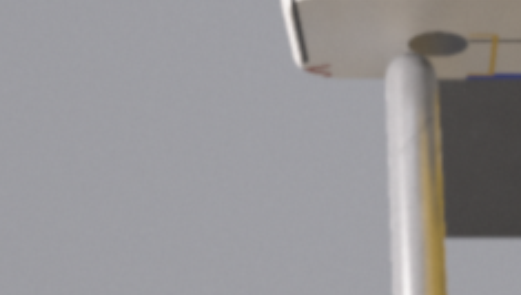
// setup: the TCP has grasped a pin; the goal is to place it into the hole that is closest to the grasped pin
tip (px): x=410, y=55
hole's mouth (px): x=438, y=44
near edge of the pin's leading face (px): x=410, y=51
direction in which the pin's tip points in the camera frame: [-0.04, -0.95, 0.31]
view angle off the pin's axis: 65.9°
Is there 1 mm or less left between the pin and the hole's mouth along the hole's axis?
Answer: yes
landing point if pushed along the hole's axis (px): x=410, y=54
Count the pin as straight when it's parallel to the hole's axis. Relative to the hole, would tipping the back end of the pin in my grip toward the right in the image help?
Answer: No
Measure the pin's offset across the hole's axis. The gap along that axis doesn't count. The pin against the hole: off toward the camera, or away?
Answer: away
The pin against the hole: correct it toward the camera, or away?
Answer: toward the camera
